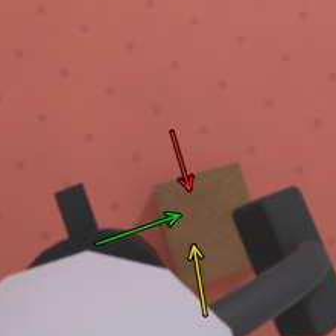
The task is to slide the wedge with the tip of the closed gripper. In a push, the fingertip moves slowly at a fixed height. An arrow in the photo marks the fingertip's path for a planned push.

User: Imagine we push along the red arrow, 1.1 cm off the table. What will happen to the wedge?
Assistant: It slides along with almost no turn.
